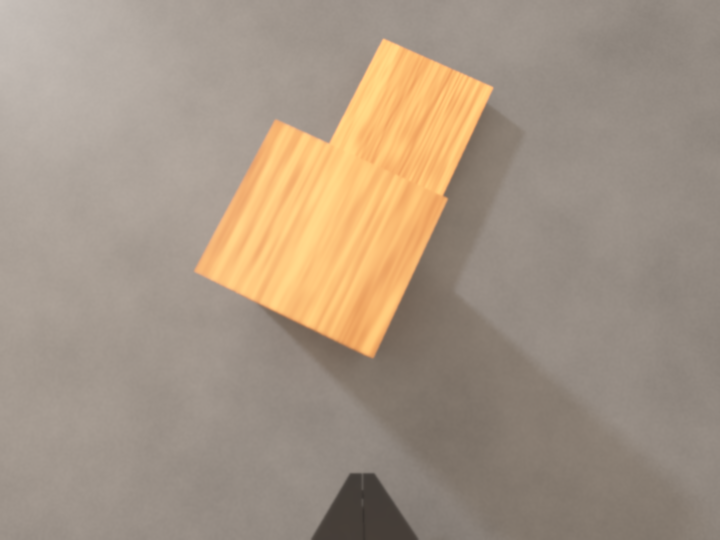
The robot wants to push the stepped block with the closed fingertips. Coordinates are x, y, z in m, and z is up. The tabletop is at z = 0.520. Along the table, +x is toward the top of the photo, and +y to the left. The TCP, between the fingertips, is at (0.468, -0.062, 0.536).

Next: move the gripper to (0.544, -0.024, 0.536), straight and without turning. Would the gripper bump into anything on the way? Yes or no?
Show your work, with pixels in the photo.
Path of the gripper's tip: (362, 496) to (223, 204)
Height above the table: 0.016 m to 0.016 m
After 0.042 m, a finger hits the stepped block at (301, 323).
Answer: Yes

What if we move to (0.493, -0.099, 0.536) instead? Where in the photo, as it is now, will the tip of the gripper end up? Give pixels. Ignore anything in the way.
(504, 392)

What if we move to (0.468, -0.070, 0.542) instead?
(393, 505)
